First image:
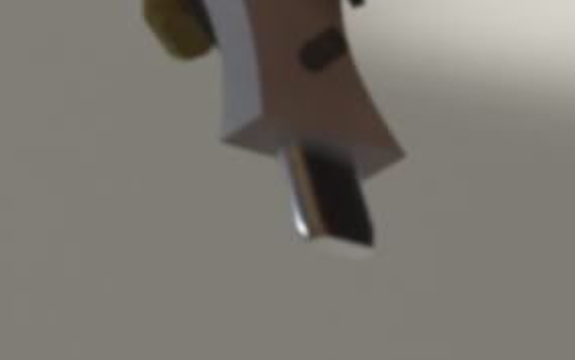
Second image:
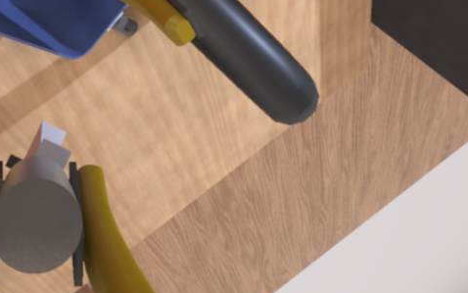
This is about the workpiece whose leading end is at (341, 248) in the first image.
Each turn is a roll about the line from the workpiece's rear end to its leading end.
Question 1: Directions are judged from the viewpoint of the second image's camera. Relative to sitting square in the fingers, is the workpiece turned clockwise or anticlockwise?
Clockwise
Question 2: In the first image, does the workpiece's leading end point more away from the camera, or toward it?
Toward
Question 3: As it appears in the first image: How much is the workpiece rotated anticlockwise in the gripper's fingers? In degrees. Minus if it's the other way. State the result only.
25.1
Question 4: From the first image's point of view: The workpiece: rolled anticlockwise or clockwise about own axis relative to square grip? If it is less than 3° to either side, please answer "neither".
Anticlockwise
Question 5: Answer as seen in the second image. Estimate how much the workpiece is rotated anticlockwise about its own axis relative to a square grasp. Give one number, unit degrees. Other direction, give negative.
-25.1
